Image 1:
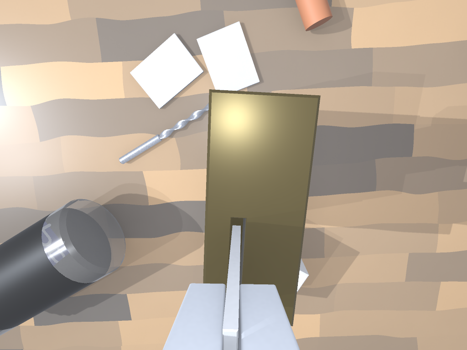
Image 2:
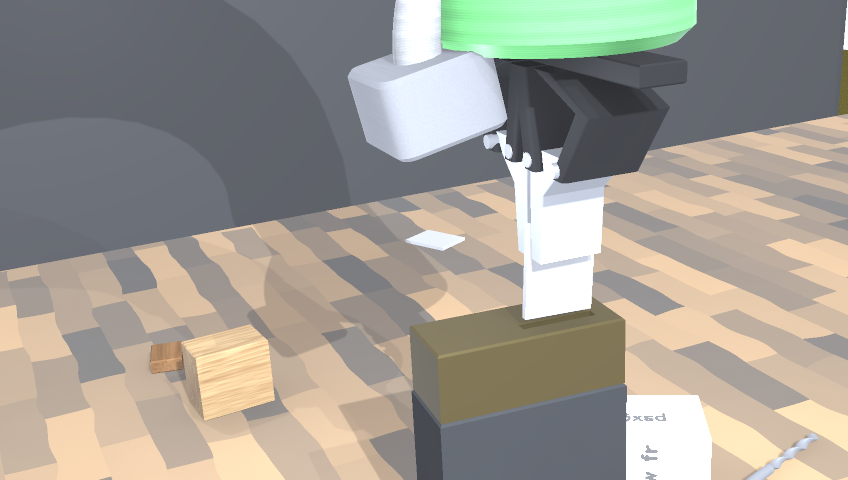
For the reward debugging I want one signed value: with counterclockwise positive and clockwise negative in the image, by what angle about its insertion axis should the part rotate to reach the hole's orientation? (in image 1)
-2°
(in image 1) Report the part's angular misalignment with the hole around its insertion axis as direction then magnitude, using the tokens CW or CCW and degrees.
CCW 2
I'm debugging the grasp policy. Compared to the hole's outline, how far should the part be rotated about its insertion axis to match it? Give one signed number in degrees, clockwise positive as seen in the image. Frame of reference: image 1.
2°
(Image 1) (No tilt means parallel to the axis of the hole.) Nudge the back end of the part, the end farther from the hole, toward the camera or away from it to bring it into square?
Toward the camera
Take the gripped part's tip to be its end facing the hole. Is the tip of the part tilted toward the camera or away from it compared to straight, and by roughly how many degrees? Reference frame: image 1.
Toward the camera, 2°
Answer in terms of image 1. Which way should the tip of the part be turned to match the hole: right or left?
Left
